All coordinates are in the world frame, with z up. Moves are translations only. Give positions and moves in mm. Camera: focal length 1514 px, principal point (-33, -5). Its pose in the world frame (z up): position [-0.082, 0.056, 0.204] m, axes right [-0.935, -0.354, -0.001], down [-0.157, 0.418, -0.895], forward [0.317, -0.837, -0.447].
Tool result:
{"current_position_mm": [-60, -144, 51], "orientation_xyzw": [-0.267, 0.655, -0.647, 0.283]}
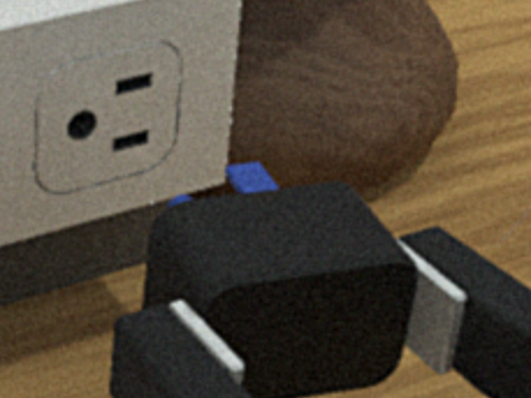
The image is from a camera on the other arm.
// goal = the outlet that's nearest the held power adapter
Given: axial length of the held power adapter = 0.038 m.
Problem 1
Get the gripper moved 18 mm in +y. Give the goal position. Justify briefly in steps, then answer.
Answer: Now at [-60, -144, 51]
Move by [0, 18, 0]
x: -60 + 0 = -60
y: -144 + 18 = -126
z: 51 + 0 = 51
Final answer: [-60, -126, 51]

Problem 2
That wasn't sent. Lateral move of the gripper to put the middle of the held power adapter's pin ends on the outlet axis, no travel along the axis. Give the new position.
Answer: [-57, -141, 54]
